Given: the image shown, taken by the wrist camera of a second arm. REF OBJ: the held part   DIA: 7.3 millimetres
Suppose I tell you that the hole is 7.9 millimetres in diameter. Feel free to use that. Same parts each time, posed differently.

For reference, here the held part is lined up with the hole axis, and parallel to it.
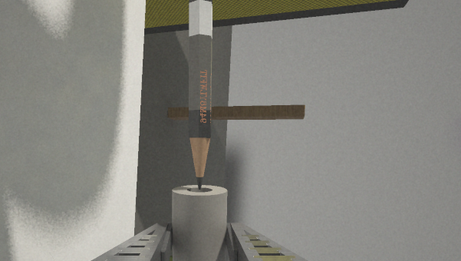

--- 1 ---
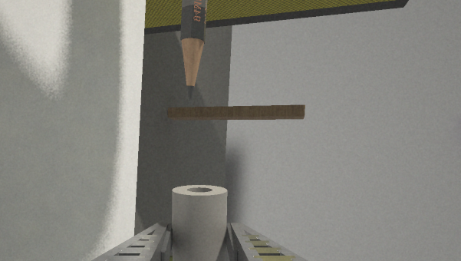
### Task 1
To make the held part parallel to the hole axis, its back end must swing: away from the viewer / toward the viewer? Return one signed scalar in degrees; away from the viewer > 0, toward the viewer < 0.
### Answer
2
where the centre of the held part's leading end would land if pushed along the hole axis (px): (189, 191)
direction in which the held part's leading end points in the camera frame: [-0.06, 0.98, 0.17]

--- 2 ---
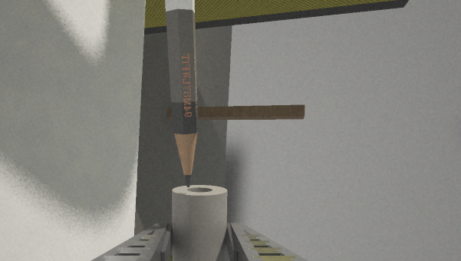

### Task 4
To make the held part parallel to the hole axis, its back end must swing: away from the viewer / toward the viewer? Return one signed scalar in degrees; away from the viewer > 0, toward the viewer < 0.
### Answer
11
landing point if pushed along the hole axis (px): (188, 194)
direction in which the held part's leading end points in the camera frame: [0.03, 0.95, 0.31]

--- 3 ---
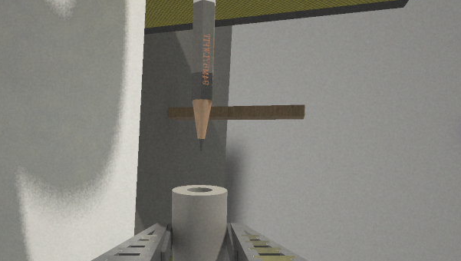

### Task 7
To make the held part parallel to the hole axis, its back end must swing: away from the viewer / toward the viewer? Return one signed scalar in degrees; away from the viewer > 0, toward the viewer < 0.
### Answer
-2
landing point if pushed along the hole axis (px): (200, 187)
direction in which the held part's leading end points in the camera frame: [-0.02, 1.00, 0.09]

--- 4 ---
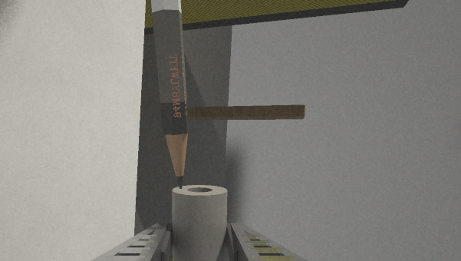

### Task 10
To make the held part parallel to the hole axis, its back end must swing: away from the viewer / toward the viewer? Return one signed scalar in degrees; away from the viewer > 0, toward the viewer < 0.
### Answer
9
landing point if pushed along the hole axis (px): (180, 194)
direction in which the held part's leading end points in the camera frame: [0.05, 0.96, 0.29]

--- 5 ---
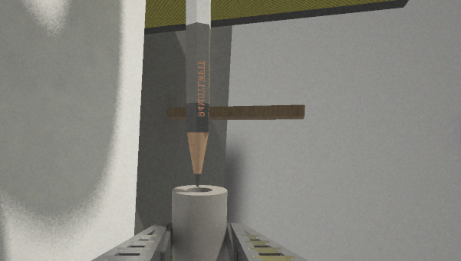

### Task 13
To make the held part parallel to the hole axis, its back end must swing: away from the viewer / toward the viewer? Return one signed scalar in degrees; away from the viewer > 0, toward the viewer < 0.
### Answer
0
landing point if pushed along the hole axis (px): (197, 192)
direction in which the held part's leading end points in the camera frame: [-0.01, 0.99, 0.14]

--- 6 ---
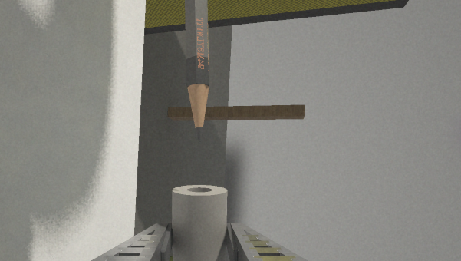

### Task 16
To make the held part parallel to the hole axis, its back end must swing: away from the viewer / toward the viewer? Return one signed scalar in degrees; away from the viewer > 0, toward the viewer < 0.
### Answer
-10
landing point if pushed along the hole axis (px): (199, 192)
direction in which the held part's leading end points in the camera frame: [0.02, 1.00, -0.05]

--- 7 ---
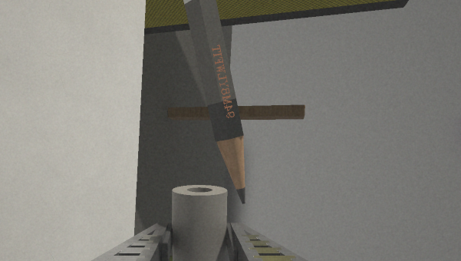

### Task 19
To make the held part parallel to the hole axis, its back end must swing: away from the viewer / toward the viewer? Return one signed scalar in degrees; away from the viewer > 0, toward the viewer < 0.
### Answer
4
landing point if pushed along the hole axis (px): (243, 207)
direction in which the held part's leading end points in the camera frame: [0.23, 0.95, 0.19]
